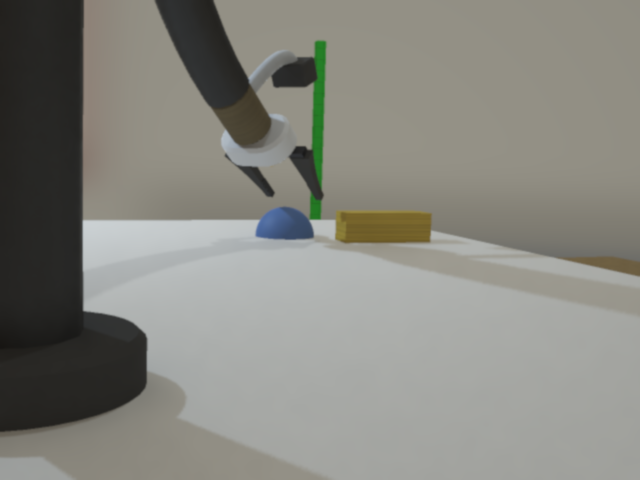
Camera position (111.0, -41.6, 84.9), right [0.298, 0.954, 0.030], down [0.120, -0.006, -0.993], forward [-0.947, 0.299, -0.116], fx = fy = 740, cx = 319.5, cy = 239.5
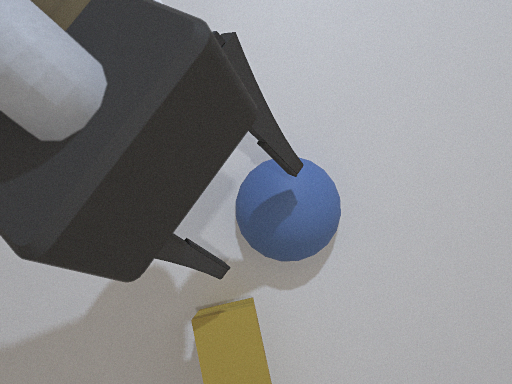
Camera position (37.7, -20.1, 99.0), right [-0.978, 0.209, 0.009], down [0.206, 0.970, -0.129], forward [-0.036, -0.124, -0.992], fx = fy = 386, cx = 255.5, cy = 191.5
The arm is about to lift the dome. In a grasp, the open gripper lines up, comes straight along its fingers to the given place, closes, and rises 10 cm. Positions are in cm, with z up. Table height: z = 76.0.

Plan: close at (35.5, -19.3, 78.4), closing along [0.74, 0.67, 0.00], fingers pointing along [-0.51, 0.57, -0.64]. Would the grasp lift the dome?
No
